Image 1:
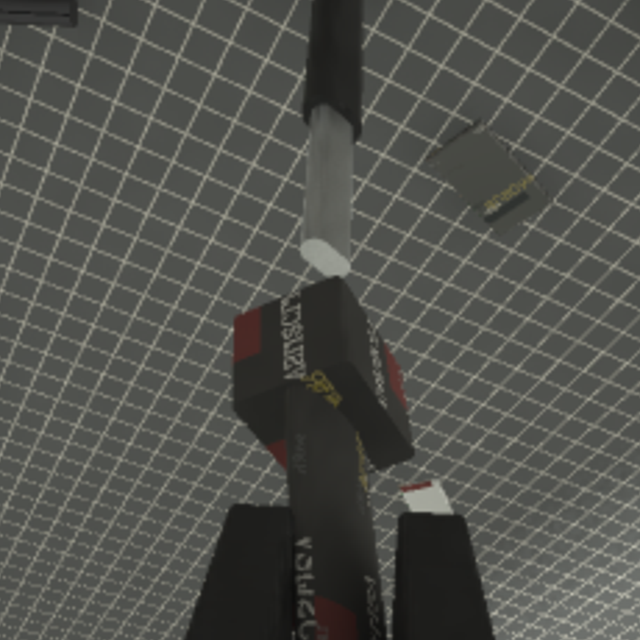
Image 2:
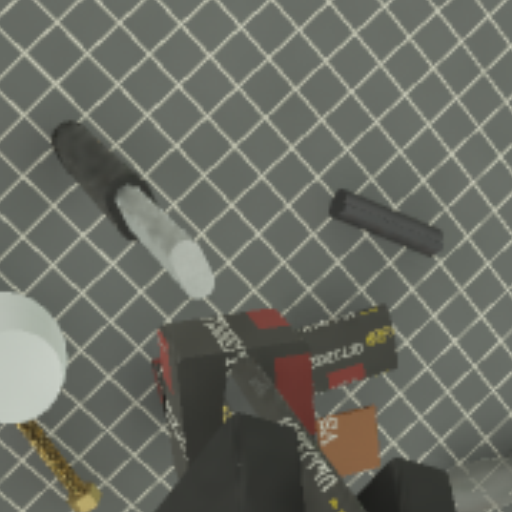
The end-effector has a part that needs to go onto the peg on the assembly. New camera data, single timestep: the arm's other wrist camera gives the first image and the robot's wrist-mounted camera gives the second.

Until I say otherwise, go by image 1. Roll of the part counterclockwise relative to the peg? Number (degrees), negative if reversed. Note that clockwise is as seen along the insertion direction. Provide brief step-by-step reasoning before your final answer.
Across its leading end, its midline runs from [268, 365] to [373, 323]
Matched to the peg, that would run from [279, 375] to [362, 312]
So it's rolled about 19° clockwise
So: -19

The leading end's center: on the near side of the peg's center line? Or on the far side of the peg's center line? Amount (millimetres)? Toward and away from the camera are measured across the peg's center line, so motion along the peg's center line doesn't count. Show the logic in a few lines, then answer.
Image 1: leading end at [319, 344], peg at [325, 259]
Image 2: leading end at [225, 391], peg at [192, 269]
Let g be the gap along the axis, d the offset away from image 1's camera, and s the offset to the right in image 1
s ≈ -0.2 mm
In image 1 it looks 11.9 mm out along the axis: 0.62 g + 0.79 d = 11.9
In image 2 it looks -8.0 mm across the axis (right is positive): 0.9 d - 0.43 s = -8.0
Solving: g = 30.6 mm, d = -9.0 mm
So: 9.0 mm to the near side

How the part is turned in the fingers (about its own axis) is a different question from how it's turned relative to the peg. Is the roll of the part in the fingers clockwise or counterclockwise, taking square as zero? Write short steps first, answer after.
Across its leading end, its midline runs from [268, 365] to [373, 323]
Square in the fingers, that would run from [260, 346] to [378, 342]
So it's rolled about 27° counterclockwise
So: Counterclockwise

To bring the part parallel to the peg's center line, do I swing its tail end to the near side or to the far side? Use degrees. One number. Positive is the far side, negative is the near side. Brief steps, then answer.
Leading end at [319, 344]
30 mm back along its center line: [334, 525]
If it were straight, that would be at [310, 523]
The difference has a component of 2.2 px to the far side
At about 5.16 px/mm, that's 2.2 / 5.16 = 0.4 mm
Its tail end leans asin(0.4 / 30) = 1° that way, so its leading end points to the near side
So: -1

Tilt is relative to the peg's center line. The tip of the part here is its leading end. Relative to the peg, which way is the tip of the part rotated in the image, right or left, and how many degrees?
Left, 5 degrees
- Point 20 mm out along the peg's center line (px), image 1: [321, 339]
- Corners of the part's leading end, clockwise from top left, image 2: [156, 324], [278, 306], [290, 454], [174, 473]
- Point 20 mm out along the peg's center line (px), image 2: [228, 307]
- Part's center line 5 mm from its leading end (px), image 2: [233, 403]
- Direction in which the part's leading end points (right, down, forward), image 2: [-0.08, -0.37, 0.92]
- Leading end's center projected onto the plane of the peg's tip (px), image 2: [172, 321]
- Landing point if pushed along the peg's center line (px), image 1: [326, 215]
